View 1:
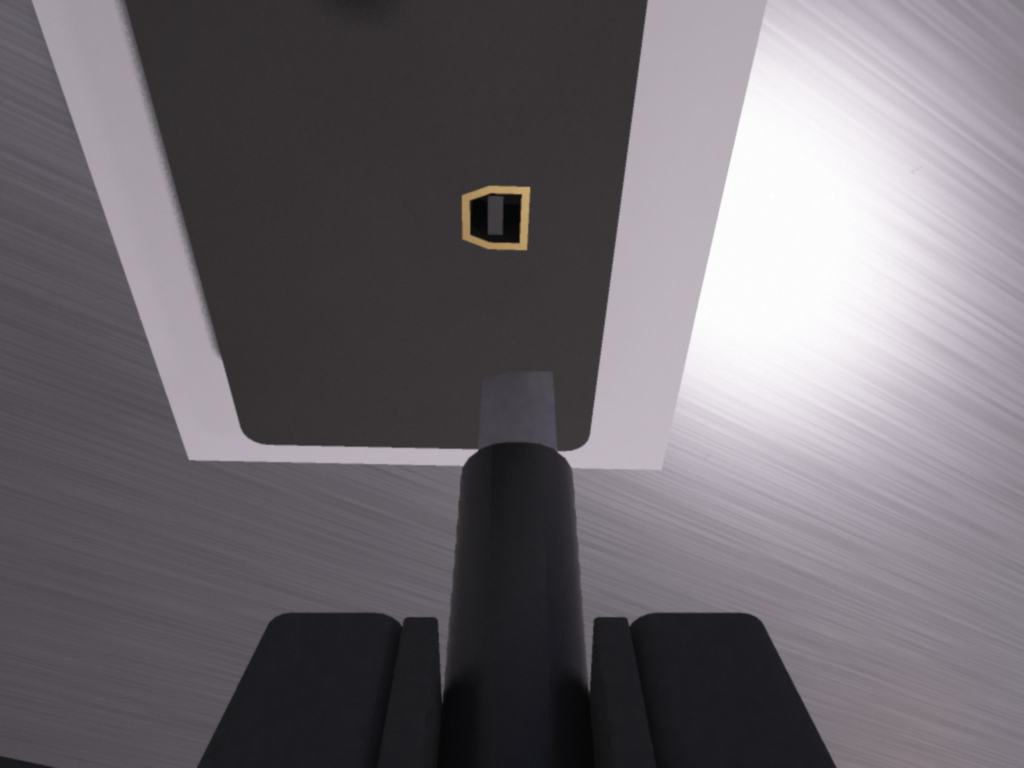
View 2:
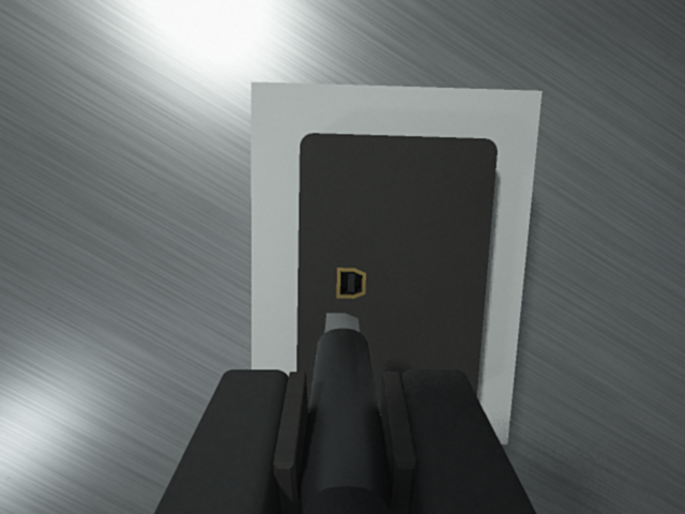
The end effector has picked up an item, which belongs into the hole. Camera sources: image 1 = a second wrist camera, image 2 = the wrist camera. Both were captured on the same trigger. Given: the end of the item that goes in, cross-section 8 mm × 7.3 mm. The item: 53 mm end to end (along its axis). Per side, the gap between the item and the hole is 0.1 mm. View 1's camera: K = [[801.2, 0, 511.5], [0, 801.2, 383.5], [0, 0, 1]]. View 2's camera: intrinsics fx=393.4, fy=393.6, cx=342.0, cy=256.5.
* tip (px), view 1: (517, 400)
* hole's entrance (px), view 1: (495, 218)
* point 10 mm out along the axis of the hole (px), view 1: (494, 254)
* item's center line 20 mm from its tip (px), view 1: (516, 545)
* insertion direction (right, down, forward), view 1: [0.00, -0.66, 0.75]
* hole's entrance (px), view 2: (351, 283)
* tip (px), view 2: (342, 329)
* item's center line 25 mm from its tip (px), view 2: (343, 384)
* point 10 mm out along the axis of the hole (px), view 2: (351, 290)
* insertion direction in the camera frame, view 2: [0.00, -0.14, 0.99]
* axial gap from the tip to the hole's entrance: 41.9 mm
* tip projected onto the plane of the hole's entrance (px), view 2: (342, 289)
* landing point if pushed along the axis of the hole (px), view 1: (515, 206)
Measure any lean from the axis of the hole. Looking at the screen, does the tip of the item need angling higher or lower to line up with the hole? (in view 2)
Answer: Lower
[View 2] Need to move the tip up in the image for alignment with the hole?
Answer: yes
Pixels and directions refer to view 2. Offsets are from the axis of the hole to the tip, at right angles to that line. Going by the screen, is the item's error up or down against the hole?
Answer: The error is down on the screen.
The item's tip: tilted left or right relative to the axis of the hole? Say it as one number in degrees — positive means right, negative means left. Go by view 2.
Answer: -0.4
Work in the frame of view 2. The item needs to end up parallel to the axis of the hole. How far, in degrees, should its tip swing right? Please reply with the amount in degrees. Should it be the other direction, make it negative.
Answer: 0.4
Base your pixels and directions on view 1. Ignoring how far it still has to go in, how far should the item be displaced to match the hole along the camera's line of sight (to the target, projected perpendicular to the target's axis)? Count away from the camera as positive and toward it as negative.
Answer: +2.1 mm
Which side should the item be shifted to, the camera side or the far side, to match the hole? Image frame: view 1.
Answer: The far side, 2.1 mm.
